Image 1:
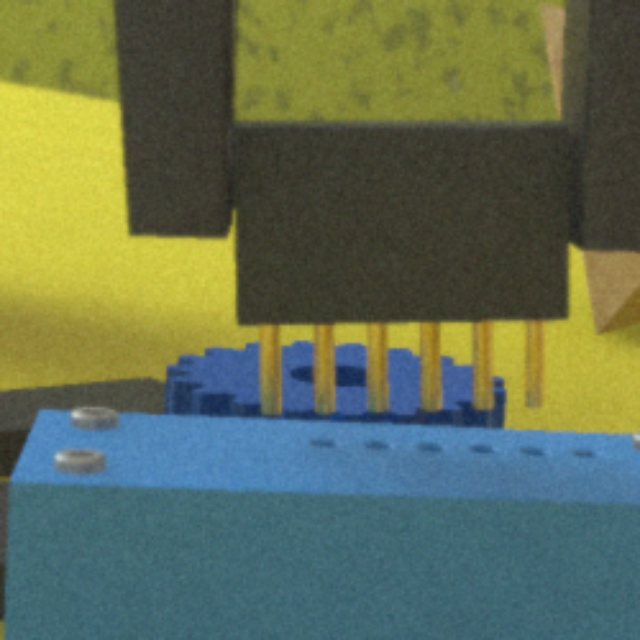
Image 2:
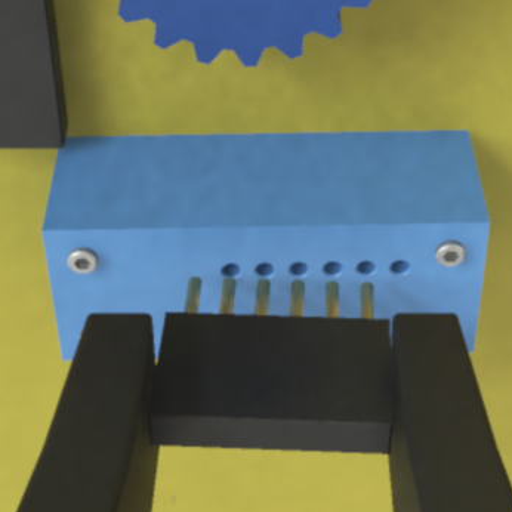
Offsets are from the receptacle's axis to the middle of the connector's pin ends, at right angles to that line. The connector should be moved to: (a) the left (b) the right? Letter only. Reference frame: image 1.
b

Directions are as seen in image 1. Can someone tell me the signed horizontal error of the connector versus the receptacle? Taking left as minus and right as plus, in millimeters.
-5 mm

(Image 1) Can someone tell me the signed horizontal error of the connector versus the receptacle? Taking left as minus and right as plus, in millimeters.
-5 mm

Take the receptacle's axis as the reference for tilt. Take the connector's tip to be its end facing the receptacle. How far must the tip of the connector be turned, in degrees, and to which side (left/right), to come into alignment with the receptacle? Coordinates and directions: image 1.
4 degrees, left

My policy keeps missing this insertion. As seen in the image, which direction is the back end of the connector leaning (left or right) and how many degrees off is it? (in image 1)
Left, 4 degrees
